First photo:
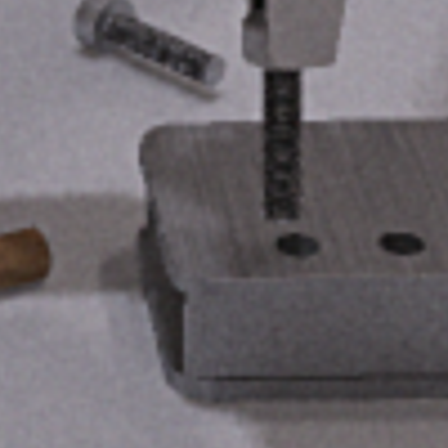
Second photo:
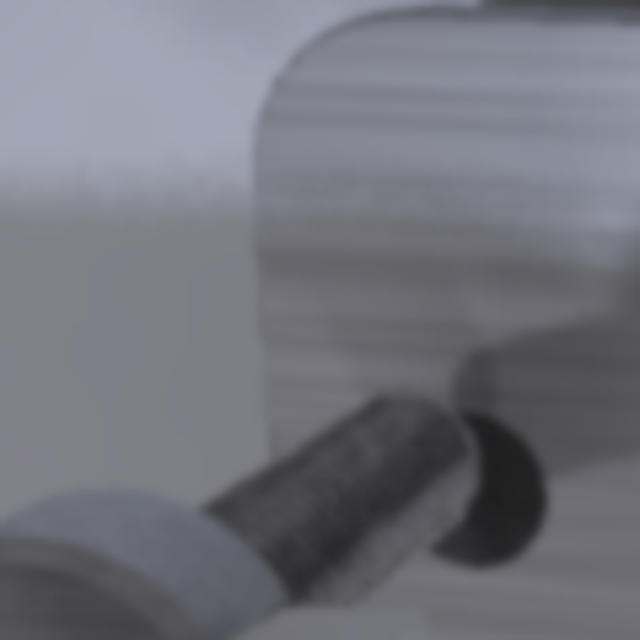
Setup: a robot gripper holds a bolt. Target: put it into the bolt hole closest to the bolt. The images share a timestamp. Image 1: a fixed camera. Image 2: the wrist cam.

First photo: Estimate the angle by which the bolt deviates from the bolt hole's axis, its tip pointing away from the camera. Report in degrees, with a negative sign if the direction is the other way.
-5
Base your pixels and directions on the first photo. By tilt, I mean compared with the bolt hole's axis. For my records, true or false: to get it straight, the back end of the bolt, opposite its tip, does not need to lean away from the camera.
True
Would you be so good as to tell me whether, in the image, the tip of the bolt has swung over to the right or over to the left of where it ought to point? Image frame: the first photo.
It has swung 3° over to the right.
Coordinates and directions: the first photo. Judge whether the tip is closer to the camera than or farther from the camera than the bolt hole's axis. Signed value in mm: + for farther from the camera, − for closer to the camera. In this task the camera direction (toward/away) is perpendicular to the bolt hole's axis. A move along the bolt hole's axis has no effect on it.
-1.3
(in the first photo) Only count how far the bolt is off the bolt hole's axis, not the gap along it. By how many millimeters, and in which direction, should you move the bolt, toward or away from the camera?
1.3 mm away from the camera
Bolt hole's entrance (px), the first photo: (297, 245)
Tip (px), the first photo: (281, 216)
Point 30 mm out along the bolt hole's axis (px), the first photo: (304, 138)
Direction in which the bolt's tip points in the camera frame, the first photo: [0.06, 0.95, 0.29]
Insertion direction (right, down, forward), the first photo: [0.03, 0.92, 0.39]
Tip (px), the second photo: (408, 462)
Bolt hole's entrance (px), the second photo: (470, 490)
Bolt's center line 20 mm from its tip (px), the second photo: (295, 548)
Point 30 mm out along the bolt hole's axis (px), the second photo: (263, 639)
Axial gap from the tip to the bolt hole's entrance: 8.6 mm
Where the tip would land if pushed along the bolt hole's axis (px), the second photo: (461, 427)
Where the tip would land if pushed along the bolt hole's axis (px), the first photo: (280, 246)
